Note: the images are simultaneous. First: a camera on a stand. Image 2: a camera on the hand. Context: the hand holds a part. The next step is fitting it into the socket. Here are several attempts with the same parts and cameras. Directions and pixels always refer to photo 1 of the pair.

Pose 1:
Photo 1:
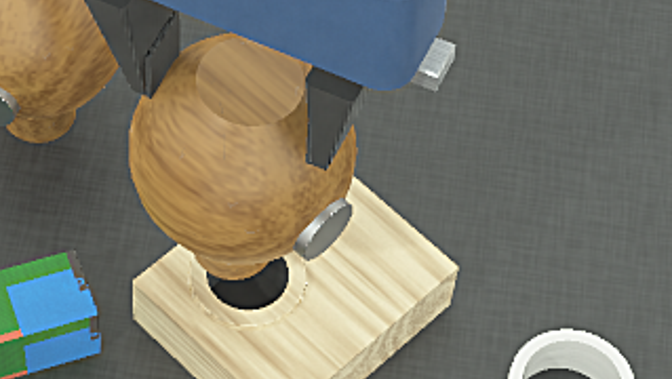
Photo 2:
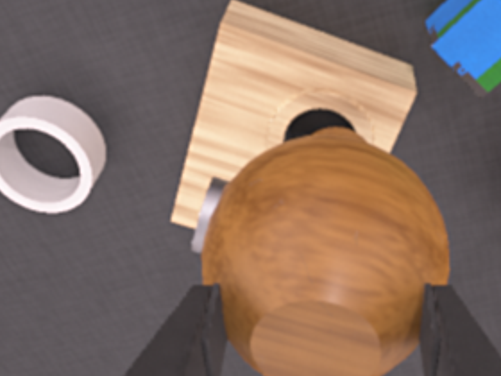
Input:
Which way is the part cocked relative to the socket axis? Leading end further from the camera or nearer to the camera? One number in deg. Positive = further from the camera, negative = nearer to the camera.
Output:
1

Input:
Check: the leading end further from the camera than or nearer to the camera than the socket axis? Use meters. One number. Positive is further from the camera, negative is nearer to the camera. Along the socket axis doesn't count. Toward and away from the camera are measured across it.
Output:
0.0020

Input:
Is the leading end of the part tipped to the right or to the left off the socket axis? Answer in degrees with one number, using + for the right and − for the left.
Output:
-2

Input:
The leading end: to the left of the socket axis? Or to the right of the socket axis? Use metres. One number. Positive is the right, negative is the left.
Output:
-0.0048

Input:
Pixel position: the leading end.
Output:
[231, 246]

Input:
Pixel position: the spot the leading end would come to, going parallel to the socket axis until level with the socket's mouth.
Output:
[230, 267]

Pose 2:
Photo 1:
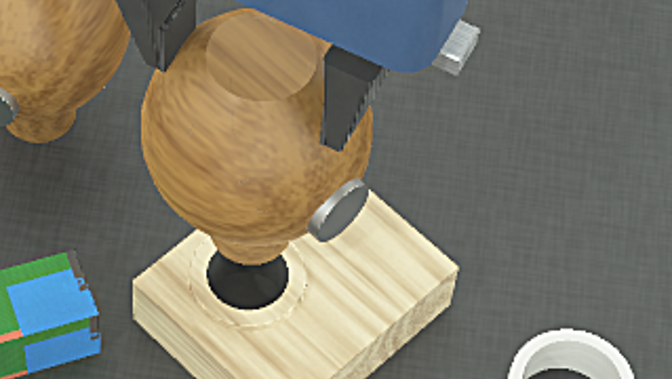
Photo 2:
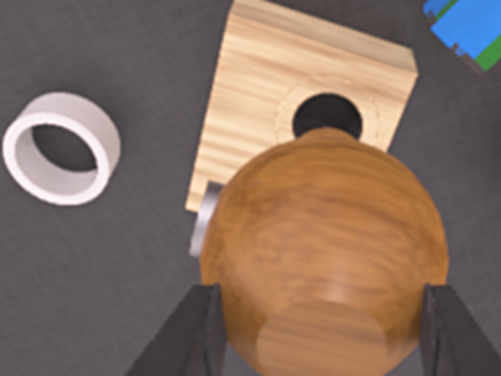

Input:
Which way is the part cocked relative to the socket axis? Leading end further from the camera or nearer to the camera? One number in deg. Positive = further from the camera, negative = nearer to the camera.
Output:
0

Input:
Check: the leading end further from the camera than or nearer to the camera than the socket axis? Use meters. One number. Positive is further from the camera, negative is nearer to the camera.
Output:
0.0000

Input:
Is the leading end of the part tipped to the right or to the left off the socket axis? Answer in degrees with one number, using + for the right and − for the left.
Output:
0

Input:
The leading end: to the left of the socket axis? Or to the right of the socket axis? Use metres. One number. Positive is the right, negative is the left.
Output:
0.0000

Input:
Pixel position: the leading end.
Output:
[250, 230]

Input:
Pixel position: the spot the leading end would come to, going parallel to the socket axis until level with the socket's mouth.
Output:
[247, 274]

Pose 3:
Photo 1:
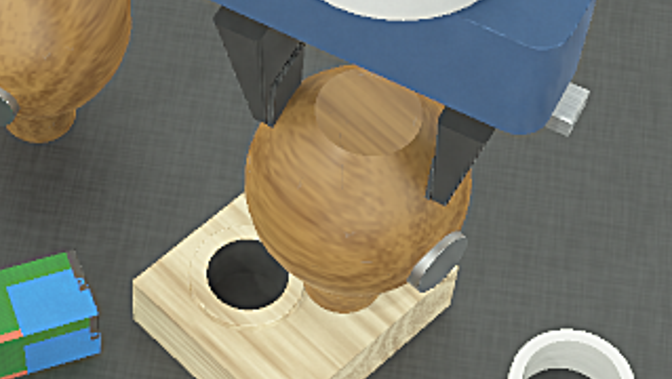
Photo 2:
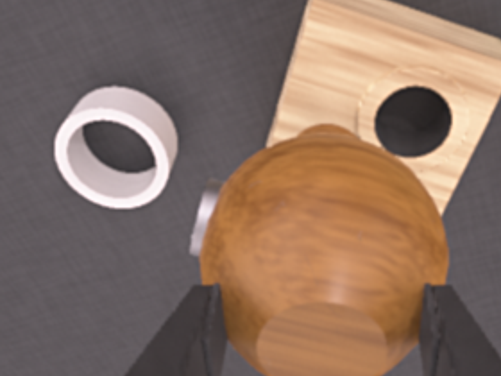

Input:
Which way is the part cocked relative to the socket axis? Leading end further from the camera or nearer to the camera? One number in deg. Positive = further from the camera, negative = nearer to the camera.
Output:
-1

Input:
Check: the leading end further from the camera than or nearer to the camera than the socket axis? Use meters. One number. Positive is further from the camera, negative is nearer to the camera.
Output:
-0.0027

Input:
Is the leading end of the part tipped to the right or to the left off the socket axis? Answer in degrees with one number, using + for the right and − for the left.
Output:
0

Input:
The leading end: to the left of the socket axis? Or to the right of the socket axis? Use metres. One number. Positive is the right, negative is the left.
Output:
0.0262

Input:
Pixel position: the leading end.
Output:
[342, 280]

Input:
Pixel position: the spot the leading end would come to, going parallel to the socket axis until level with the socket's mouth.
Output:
[340, 292]

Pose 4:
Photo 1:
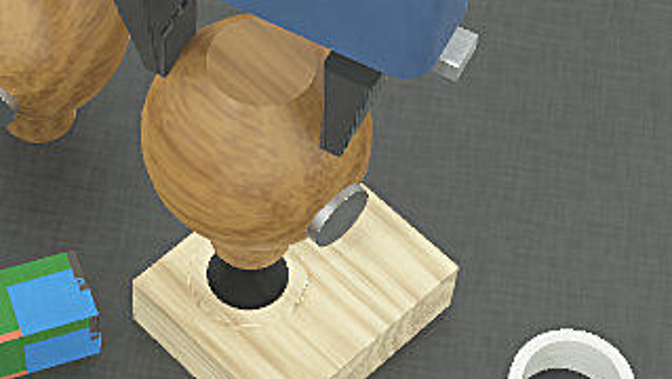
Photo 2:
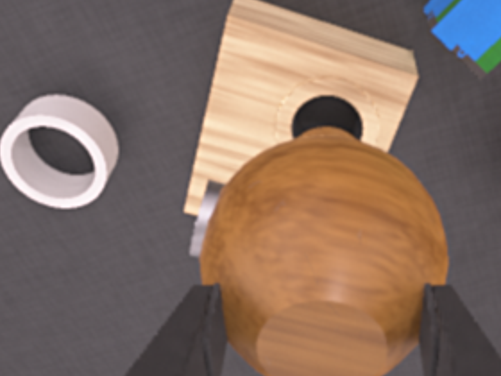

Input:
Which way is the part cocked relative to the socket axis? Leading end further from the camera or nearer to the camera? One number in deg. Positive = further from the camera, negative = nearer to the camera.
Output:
0

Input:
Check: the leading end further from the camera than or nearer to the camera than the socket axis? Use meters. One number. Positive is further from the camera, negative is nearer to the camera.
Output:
0.0000

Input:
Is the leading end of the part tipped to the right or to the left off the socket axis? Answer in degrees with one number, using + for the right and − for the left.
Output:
0

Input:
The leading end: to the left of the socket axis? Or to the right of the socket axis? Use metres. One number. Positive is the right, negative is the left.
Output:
0.0000

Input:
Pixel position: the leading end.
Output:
[250, 235]

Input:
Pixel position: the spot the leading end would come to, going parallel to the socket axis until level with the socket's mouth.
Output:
[247, 274]

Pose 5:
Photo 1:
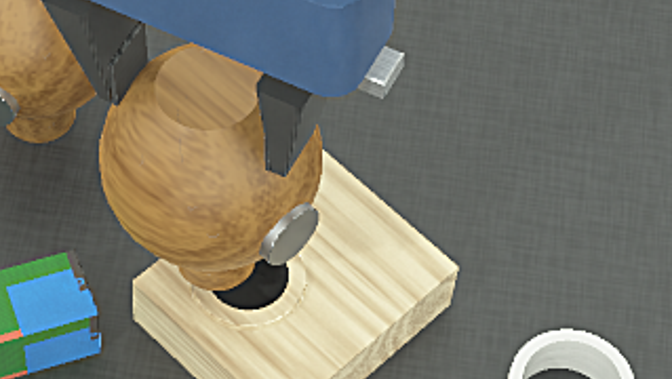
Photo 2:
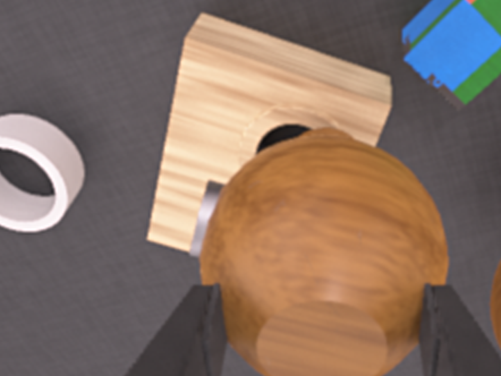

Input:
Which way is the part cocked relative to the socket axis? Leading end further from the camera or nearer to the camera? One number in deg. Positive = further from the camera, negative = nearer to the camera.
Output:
-1

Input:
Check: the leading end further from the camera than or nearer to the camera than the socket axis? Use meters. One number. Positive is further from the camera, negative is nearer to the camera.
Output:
0.0036

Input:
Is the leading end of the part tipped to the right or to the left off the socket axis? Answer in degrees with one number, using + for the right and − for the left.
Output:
3

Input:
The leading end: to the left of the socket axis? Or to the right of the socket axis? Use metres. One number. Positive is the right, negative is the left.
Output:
-0.0091

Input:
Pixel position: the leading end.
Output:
[216, 258]

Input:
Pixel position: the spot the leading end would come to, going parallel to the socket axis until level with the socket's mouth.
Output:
[215, 261]

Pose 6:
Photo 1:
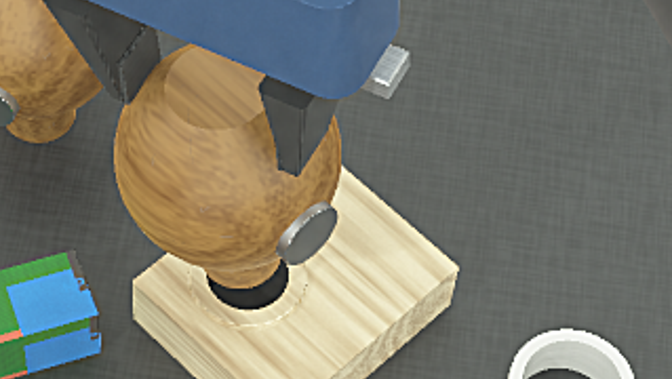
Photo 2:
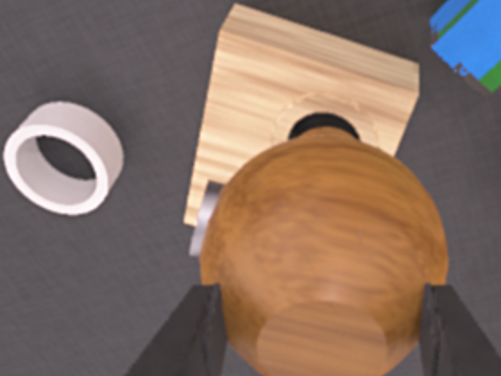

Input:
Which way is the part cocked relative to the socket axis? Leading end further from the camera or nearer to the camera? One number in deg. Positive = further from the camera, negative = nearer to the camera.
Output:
0

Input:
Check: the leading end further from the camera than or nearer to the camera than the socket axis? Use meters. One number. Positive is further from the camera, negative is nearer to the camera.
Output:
-0.0004

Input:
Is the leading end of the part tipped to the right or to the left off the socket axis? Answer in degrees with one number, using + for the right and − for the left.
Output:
6

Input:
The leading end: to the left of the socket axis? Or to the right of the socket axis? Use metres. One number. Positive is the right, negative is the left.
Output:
-0.0022

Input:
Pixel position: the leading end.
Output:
[241, 255]

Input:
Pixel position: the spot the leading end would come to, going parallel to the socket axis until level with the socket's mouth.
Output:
[239, 275]
